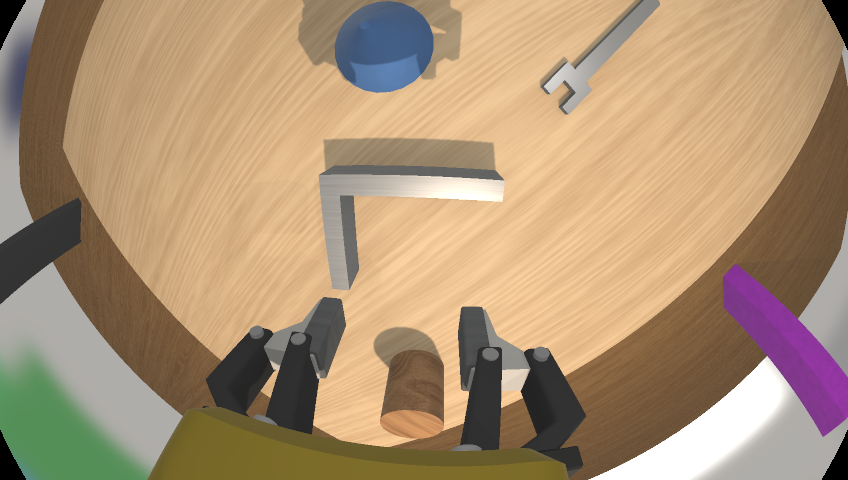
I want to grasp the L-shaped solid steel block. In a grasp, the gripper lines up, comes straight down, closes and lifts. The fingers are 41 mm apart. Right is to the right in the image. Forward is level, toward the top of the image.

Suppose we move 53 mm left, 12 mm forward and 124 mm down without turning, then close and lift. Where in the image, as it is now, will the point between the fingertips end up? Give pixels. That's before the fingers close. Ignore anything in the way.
[349, 189]

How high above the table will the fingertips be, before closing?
20 mm

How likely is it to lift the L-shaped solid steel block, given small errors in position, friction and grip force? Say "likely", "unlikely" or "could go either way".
unlikely

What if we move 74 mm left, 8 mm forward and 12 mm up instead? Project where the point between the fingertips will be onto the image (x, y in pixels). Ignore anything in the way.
[208, 300]

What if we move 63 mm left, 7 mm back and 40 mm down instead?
[292, 268]

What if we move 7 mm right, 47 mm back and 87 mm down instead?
[429, 287]

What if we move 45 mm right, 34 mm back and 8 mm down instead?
[506, 363]

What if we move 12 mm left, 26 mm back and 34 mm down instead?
[387, 311]

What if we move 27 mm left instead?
[327, 312]

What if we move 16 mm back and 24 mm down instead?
[408, 309]
